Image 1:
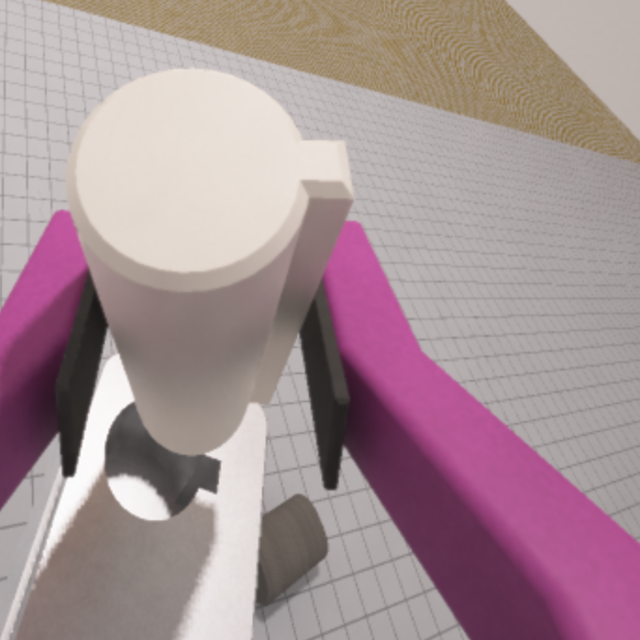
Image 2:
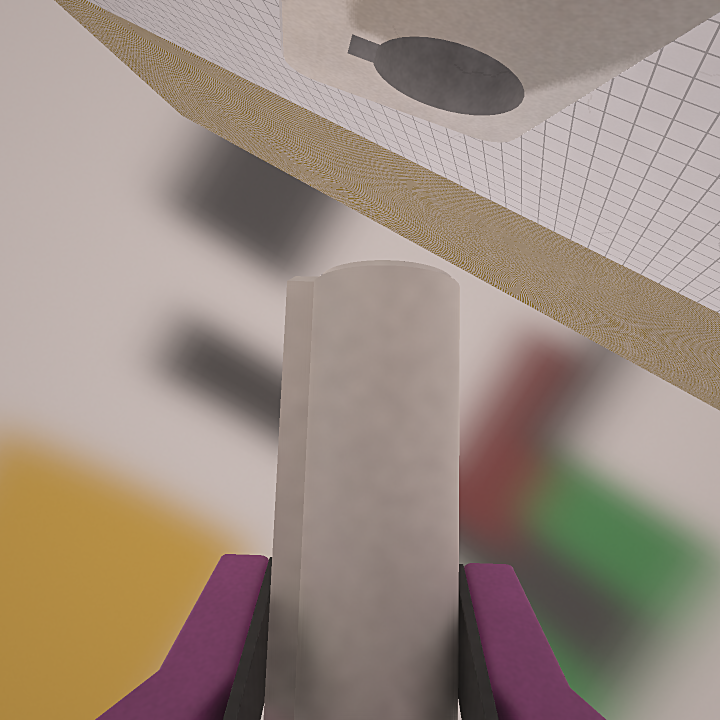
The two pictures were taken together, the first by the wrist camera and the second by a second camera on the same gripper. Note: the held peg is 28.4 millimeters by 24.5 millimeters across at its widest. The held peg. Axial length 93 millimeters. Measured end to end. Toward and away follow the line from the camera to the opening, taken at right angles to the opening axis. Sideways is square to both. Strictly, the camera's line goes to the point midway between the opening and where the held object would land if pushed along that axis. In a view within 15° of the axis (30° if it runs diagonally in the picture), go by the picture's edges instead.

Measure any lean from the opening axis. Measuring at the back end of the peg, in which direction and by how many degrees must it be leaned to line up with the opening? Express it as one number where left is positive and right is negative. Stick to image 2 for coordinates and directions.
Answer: +15°

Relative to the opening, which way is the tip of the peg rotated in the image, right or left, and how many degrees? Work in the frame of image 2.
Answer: Left, 15 degrees

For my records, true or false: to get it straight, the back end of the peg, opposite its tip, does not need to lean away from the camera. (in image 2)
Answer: False
